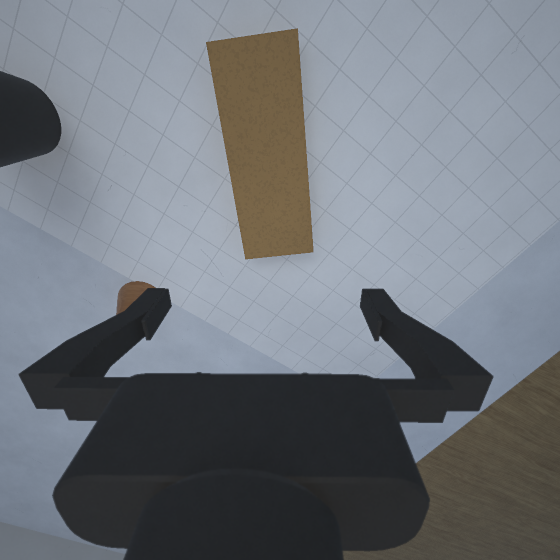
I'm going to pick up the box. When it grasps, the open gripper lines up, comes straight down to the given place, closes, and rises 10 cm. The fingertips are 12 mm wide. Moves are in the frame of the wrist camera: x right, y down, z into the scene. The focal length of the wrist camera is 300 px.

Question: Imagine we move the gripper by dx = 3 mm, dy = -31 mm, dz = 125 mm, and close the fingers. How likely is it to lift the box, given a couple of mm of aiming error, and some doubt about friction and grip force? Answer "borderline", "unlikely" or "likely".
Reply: unlikely

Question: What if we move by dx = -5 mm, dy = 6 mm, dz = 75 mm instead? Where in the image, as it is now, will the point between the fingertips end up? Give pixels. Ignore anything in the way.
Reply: (263, 299)

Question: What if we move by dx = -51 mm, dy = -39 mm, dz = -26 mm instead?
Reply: (153, 217)

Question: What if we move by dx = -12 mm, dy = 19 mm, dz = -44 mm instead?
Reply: (229, 350)

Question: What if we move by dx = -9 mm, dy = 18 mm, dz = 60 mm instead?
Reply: (257, 316)
